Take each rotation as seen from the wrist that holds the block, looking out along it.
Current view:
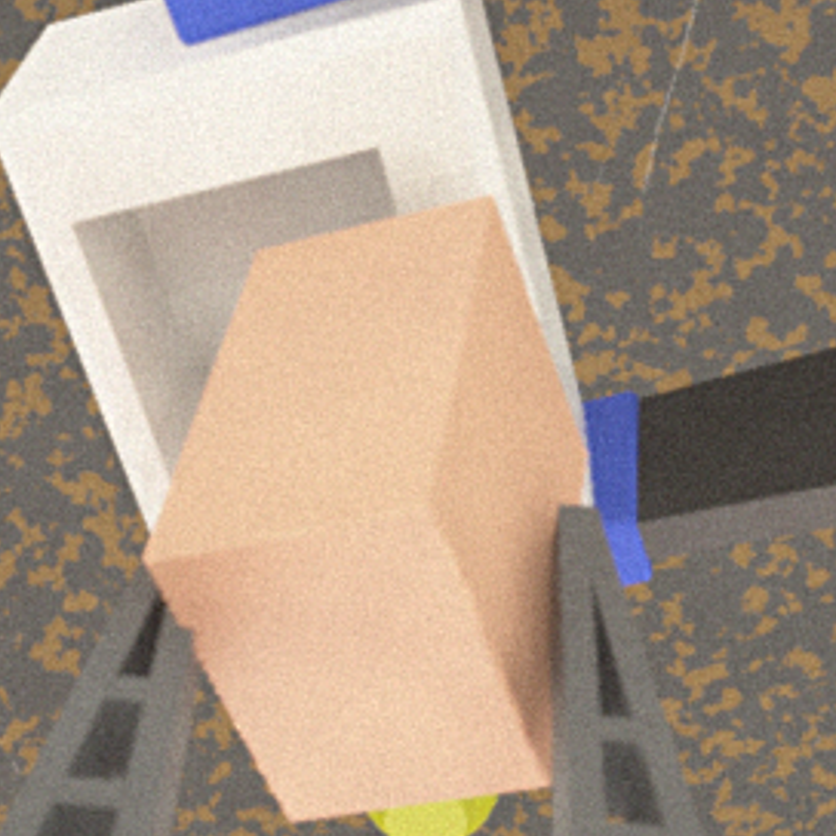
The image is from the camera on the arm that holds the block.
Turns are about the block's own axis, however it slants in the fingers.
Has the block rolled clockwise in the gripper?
No
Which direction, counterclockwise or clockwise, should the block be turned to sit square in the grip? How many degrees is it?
24 degrees clockwise
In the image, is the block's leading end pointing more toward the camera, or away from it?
Away
